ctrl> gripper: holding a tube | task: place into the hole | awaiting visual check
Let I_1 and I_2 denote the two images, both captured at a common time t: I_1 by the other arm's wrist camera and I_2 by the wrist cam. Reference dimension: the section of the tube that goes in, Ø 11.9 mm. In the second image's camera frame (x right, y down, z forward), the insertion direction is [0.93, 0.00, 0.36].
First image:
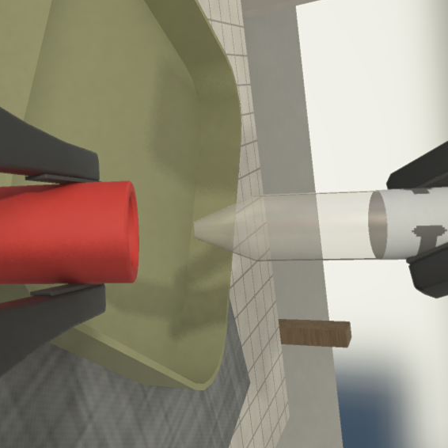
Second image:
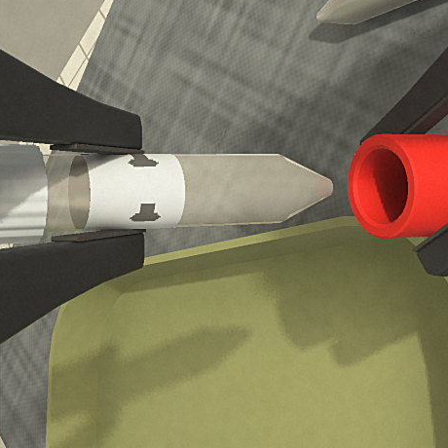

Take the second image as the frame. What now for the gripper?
It's lined up and straight, so push it straight in.
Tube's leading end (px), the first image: [194, 230]
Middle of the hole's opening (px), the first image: [133, 231]
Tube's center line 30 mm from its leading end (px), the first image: [372, 225]
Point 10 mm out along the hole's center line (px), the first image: [188, 230]
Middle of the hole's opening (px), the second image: [379, 186]
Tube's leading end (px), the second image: [328, 187]
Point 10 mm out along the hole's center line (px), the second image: [333, 187]
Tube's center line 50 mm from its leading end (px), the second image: [53, 193]
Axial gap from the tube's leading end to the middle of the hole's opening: 11.1 mm
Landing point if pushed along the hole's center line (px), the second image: [379, 186]
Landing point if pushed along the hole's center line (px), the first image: [133, 231]
